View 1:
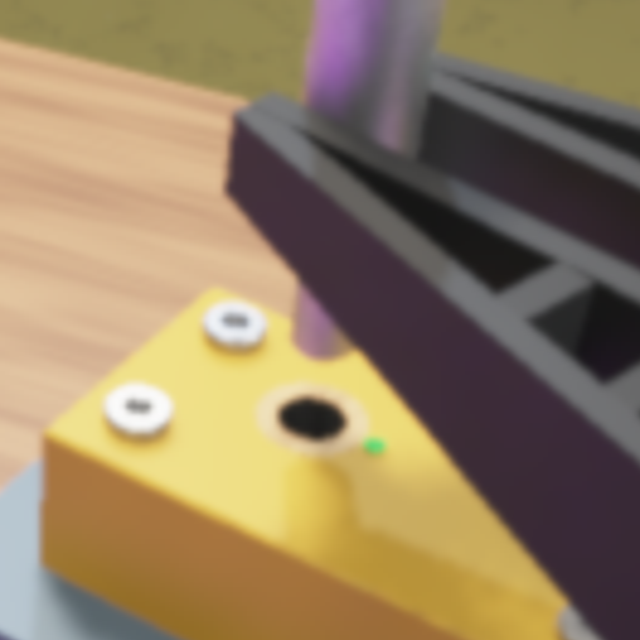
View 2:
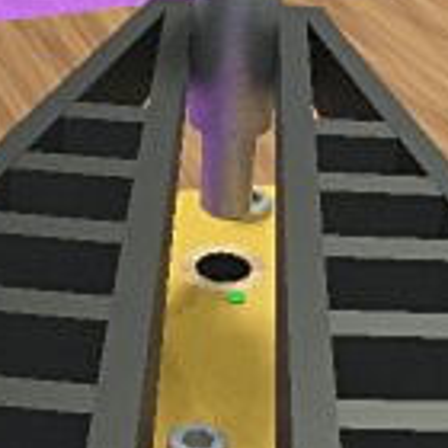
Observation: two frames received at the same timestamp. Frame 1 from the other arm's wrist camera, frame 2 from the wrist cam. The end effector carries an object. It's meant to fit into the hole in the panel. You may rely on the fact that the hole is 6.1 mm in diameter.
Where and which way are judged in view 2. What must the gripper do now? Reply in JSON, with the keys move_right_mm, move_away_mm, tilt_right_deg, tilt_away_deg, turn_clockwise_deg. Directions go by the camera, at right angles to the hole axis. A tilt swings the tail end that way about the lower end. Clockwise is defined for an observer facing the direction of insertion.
{"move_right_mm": 0.1, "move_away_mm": -0.1, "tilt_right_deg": 0, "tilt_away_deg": 0, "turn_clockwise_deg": 0}
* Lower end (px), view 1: (322, 348)
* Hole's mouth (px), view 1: (312, 418)
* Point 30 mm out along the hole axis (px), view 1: (366, 91)
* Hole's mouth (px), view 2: (223, 267)
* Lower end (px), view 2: (225, 210)
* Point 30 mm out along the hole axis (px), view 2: (238, 13)
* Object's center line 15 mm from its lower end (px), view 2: (232, 83)
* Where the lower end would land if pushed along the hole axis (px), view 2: (222, 267)
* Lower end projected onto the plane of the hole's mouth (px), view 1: (310, 419)
